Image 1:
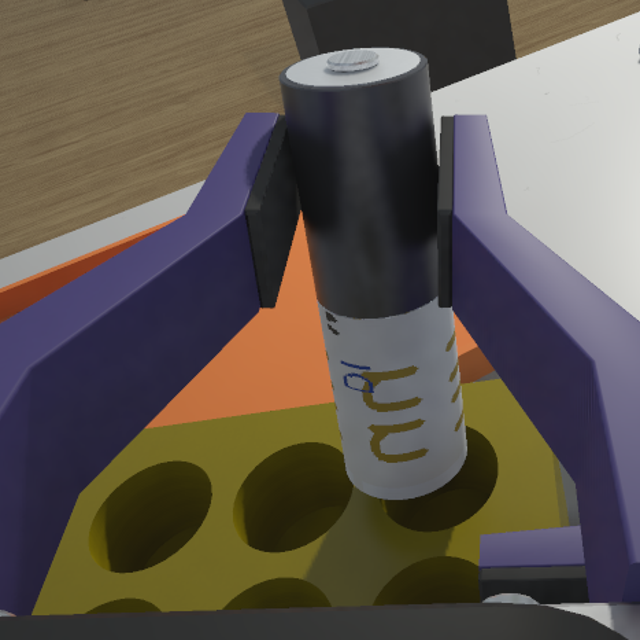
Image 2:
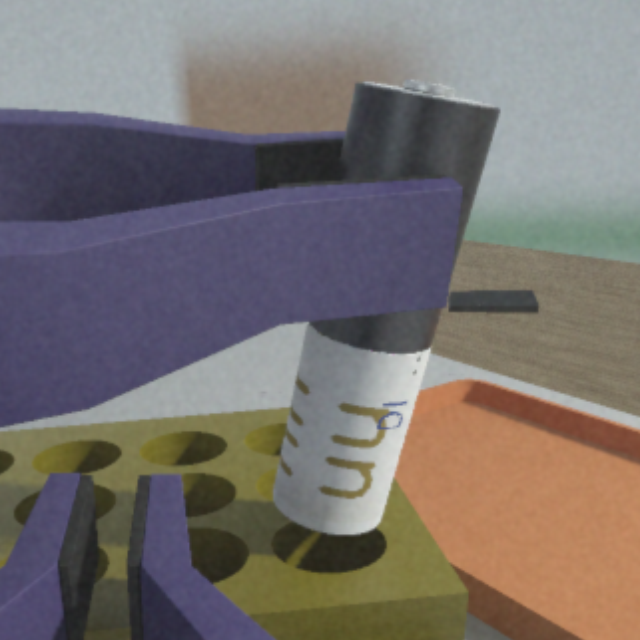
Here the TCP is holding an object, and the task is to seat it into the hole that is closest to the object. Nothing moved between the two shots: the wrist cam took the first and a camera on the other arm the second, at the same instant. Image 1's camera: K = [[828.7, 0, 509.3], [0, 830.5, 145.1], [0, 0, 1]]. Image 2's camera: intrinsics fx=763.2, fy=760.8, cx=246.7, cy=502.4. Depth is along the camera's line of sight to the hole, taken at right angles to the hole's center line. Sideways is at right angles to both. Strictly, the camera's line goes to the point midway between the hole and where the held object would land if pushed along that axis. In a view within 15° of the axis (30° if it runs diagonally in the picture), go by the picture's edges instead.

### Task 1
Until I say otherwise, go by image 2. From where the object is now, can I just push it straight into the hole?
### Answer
No. Swing the object's tail end 12° left and 3° farther from the camera, pivoting on its tip. Move the object 4.4 mm closer to the camera. Then push it straight in.

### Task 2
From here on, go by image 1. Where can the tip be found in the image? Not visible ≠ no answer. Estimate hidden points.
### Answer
(407, 455)

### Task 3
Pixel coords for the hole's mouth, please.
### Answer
(437, 474)

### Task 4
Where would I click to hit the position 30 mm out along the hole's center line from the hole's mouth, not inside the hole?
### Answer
(401, 356)

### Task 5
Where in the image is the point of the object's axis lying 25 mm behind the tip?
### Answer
(390, 333)

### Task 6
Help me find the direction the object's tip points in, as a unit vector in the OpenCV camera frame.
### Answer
[0.06, 0.93, 0.37]

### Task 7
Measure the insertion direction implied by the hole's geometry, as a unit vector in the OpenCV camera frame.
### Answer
[0.14, 0.83, 0.54]

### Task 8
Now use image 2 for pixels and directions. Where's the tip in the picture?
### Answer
(326, 505)

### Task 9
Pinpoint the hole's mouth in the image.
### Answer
(328, 542)

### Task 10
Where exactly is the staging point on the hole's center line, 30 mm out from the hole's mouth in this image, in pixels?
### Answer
(328, 390)

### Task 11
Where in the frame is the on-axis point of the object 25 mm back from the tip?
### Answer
(356, 383)

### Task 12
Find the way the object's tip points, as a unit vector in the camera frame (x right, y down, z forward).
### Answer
[-0.15, 0.84, 0.51]

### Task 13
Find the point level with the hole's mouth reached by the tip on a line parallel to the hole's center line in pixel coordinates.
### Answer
(326, 531)

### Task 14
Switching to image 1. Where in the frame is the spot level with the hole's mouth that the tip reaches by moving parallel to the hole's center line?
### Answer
(413, 475)

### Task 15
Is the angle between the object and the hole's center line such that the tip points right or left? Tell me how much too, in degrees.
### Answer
8° left
